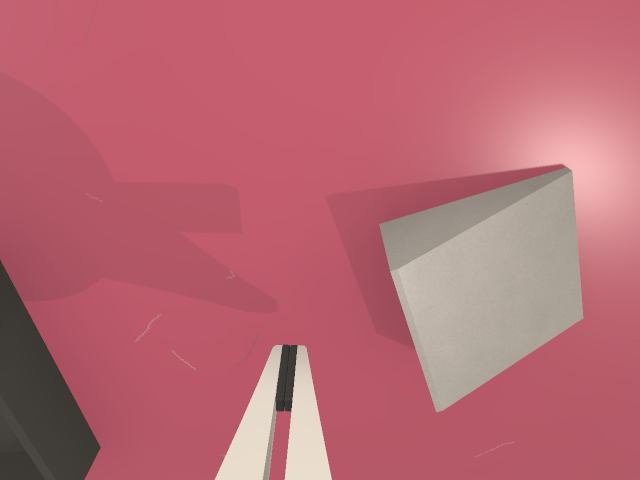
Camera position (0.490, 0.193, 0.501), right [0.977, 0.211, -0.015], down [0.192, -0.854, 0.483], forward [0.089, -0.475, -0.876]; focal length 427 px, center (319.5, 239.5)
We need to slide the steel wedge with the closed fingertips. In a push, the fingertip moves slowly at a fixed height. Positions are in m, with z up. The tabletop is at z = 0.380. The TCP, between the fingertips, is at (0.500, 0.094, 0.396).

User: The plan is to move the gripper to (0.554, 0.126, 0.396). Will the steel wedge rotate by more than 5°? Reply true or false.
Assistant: false
